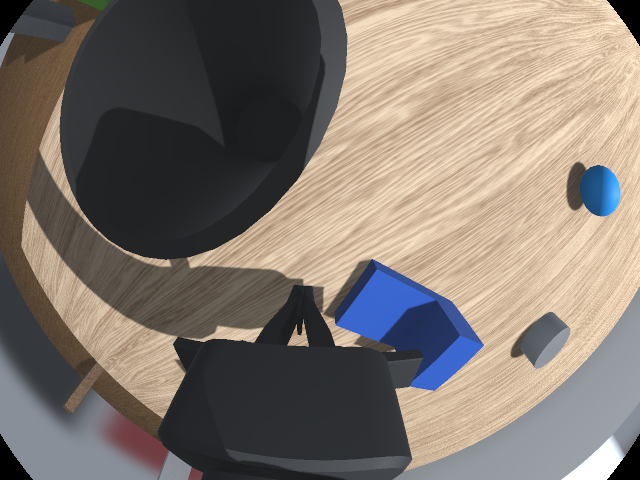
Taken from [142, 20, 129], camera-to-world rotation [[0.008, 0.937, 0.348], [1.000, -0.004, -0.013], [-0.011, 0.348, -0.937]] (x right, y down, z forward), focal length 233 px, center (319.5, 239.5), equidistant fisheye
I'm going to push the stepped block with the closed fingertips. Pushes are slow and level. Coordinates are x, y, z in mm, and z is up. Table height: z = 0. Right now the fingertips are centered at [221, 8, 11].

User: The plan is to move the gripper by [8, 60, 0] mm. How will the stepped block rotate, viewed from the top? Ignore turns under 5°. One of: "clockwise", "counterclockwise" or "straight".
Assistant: clockwise

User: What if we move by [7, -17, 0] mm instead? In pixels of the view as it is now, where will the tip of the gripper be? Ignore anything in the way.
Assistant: [276, 303]

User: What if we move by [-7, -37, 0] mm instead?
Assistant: [243, 283]
